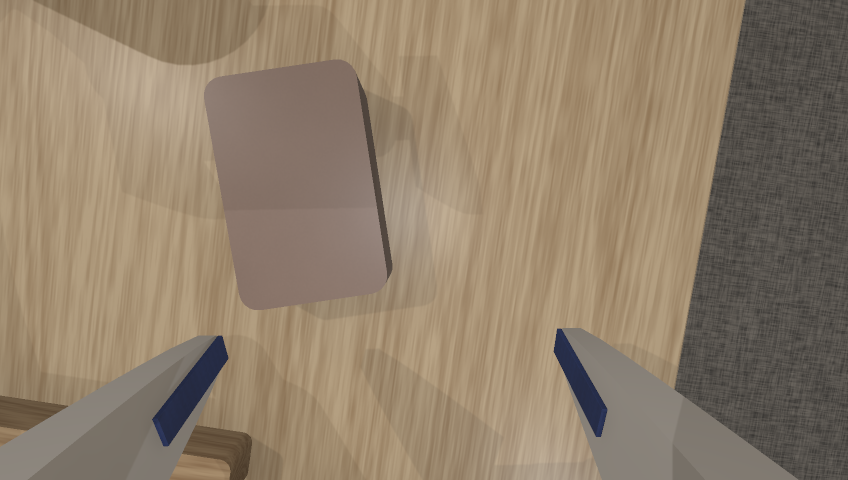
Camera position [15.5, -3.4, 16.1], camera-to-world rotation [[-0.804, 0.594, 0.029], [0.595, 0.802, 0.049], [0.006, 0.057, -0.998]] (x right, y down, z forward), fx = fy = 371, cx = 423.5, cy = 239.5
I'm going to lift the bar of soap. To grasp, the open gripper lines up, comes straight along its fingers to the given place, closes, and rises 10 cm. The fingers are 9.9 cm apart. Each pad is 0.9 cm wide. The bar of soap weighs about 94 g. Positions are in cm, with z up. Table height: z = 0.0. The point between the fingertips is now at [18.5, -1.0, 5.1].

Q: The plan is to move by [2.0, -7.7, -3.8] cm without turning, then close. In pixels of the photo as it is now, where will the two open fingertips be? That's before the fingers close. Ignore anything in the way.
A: [116, 188] and [367, 183]

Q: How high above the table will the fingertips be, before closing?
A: 1.3 cm

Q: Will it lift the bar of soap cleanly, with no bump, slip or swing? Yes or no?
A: No
